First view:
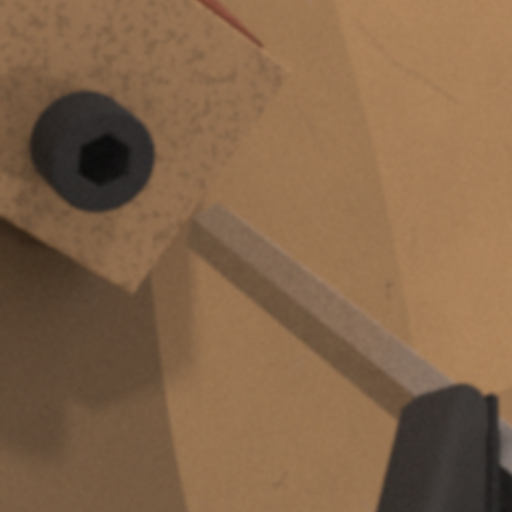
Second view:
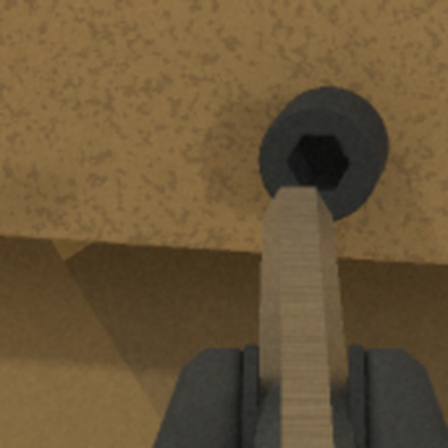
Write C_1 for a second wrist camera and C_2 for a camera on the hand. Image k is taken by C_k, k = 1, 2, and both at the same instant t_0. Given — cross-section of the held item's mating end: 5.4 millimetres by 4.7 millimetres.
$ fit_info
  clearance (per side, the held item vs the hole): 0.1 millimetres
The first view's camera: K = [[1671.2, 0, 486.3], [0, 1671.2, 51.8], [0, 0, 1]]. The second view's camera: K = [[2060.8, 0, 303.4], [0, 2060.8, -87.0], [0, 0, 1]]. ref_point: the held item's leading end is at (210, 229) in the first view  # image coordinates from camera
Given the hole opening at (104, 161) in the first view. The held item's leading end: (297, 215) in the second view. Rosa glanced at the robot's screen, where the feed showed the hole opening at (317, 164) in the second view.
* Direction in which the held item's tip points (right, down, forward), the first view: [-0.61, -0.31, 0.73]
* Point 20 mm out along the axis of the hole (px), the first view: (173, 224)

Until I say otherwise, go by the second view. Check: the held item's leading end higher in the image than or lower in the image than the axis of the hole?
Higher
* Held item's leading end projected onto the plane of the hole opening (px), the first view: (128, 158)

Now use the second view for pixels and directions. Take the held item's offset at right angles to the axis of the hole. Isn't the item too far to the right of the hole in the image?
Yes
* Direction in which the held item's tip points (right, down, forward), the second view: [-0.01, -0.12, 0.99]
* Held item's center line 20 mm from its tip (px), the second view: (300, 295)
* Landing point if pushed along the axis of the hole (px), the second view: (339, 147)
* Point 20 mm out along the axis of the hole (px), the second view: (278, 225)

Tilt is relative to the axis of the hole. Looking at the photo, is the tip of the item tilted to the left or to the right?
To the left.

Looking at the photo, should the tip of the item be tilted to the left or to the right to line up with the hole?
To the right.

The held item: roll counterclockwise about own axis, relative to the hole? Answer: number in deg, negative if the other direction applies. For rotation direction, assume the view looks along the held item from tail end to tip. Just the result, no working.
0

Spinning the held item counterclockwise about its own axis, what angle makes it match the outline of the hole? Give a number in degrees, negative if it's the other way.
0
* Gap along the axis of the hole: 22.5 mm
